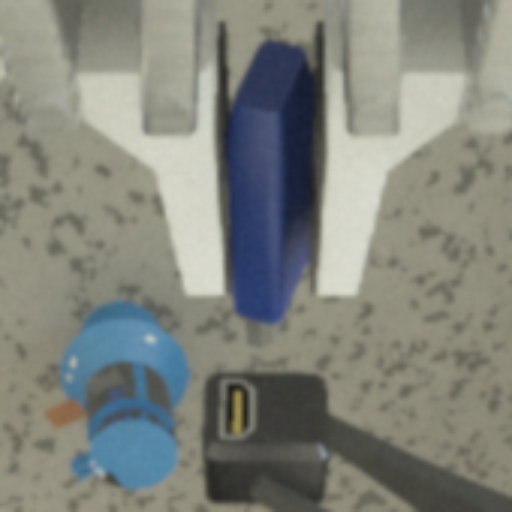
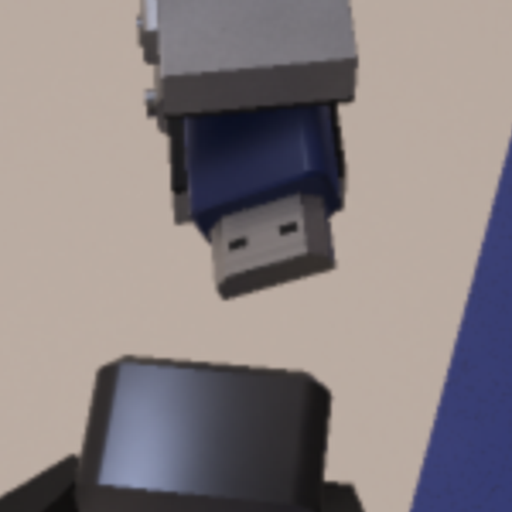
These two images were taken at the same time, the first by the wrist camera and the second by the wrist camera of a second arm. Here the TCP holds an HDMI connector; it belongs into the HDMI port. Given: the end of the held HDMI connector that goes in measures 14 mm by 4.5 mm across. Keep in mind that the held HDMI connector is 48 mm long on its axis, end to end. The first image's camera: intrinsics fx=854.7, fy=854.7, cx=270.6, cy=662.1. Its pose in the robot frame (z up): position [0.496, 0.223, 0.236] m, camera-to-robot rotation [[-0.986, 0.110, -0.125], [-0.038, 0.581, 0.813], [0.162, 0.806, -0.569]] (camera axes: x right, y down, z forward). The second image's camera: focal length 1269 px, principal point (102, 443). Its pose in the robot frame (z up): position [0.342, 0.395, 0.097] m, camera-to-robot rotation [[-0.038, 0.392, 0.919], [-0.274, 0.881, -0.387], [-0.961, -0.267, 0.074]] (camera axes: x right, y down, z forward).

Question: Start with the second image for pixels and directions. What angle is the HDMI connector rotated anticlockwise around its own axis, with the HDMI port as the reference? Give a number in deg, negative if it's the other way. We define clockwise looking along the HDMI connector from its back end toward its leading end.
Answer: -19.7
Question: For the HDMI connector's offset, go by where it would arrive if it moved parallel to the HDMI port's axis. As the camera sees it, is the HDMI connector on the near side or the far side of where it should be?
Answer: the near side
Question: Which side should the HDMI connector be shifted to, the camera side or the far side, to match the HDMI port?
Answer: The far side, 6.8 mm.
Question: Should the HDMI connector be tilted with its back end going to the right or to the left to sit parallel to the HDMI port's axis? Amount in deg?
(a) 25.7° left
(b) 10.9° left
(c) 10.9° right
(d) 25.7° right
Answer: c
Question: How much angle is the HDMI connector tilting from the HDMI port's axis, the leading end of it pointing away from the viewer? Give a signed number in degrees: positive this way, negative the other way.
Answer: -1.8
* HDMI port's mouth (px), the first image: (237, 408)
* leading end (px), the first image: (270, 319)
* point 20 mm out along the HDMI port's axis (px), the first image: (235, 327)
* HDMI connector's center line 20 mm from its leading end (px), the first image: (270, 236)
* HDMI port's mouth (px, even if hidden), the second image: (214, 434)
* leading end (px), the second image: (272, 276)
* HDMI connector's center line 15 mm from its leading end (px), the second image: (261, 175)
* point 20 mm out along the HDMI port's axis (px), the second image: (235, 289)
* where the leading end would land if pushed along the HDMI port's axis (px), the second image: (255, 412)
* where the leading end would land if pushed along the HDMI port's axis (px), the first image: (269, 392)
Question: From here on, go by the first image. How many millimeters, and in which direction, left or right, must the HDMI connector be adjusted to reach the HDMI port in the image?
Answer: 6.5 mm, left
